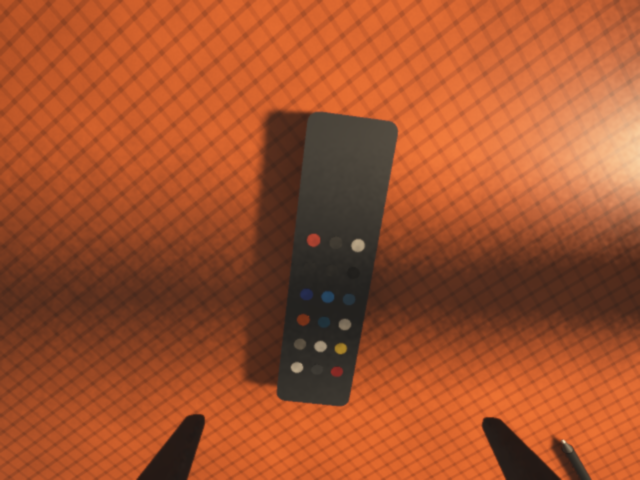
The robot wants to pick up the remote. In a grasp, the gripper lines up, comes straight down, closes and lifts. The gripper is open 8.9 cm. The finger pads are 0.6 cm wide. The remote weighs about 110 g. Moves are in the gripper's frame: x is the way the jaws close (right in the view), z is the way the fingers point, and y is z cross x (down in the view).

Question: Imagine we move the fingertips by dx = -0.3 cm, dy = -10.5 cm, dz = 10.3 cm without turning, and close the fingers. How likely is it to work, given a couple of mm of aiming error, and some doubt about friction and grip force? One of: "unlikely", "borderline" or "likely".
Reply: unlikely

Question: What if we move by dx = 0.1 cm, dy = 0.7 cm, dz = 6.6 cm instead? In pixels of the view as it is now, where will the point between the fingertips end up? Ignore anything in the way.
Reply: (336, 332)

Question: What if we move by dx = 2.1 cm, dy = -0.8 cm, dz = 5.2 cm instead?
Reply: (383, 319)
